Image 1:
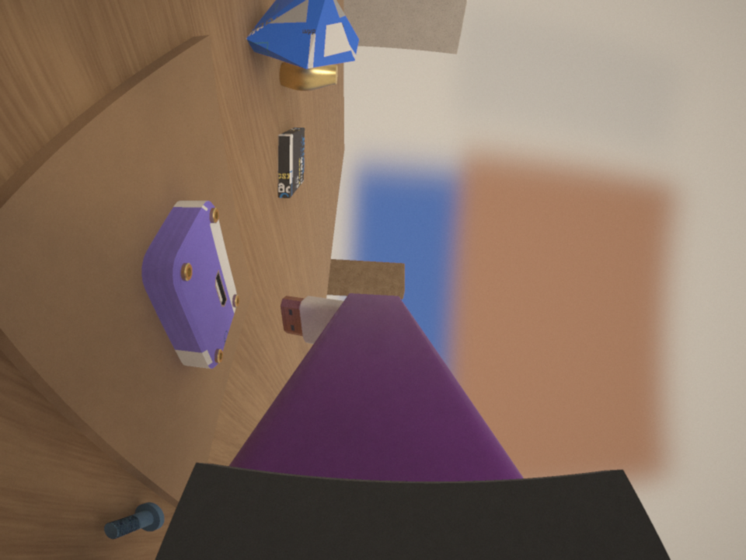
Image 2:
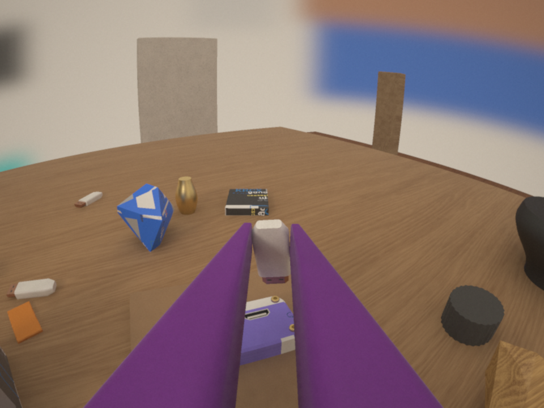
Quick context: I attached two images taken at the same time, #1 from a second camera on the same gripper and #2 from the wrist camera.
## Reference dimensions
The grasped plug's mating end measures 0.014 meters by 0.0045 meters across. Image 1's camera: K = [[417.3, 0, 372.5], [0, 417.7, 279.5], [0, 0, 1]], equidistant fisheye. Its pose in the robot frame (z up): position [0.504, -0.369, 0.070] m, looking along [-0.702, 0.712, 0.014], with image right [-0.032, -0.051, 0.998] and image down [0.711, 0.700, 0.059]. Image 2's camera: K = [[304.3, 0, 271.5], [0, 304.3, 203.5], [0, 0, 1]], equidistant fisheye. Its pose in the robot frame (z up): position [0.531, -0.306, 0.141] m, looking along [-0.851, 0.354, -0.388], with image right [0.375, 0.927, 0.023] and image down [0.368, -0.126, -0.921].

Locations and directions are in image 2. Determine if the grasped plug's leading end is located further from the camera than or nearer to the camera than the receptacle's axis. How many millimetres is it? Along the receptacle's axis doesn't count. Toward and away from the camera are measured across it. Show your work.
Image 2: leading end at (275, 280), receptacle at (257, 314)
Image 1: leading end at (284, 315), receptacle at (220, 290)
Let g be the gap along the axis, d the offset away from image 2's camera, and s the offset to the right in image 2
s ≈ 10.0 mm
In image 2 it looks 18.4 mm out along the axis: 0.72 g + 0.69 d - 0.03 s = 18.4
In image 1 it looks 23.7 mm out along the axis: 0.94 g + 0.31 d + 0.15 s = 23.7
Solving: g = 22.4 mm, d = 3.7 mm
=> 3.7 mm further
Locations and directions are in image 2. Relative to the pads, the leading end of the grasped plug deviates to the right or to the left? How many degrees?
5 degrees right
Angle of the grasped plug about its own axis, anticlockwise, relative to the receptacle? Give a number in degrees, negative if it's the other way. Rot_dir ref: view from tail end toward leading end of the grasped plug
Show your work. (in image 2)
Across its leading end, its midline runs from (262, 281) to (288, 279)
Matched to the receptacle, that would run from (263, 285) to (287, 275)
So it's rolled about 23° clockwise
=> -23
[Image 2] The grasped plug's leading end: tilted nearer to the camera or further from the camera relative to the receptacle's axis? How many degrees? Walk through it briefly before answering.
If it were straight, the grasped plug would be seen about 53° from end-on
It's seen about 32° from end-on
Its tail end leans 53 - 32 = 21° nearer to the camera, so its leading end points further from the camera
=> 21 degrees further
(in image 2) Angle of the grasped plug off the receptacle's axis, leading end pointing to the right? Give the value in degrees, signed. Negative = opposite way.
6
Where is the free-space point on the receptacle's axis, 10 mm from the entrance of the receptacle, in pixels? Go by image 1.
(247, 292)
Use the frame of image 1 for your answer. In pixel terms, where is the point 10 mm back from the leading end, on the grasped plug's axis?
(308, 319)
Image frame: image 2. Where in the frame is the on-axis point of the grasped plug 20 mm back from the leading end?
(273, 258)
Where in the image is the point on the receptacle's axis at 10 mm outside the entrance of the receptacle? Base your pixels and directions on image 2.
(256, 301)
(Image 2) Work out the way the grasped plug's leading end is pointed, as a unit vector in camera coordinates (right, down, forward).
[0.08, 0.73, 0.68]
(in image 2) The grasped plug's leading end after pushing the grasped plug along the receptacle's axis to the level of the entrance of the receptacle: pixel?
(274, 310)
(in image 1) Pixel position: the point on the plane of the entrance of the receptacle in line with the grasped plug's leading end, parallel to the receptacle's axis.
(226, 311)
